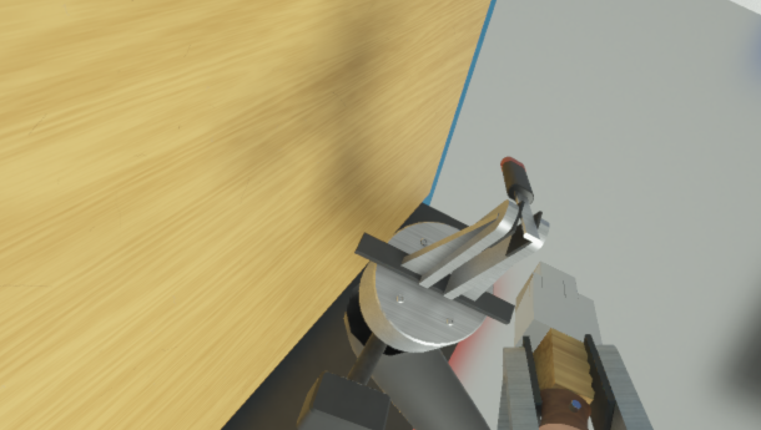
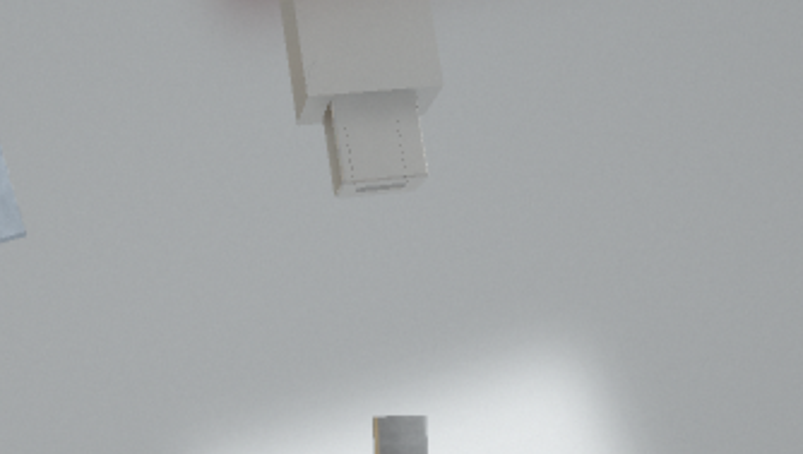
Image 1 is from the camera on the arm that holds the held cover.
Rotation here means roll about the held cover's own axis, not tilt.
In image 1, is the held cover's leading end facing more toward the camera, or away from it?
away
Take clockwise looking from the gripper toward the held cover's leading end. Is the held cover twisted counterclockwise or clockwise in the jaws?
clockwise
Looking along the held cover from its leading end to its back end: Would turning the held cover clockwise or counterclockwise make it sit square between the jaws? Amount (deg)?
27° clockwise
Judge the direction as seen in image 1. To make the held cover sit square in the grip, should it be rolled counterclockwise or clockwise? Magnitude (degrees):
27° counterclockwise
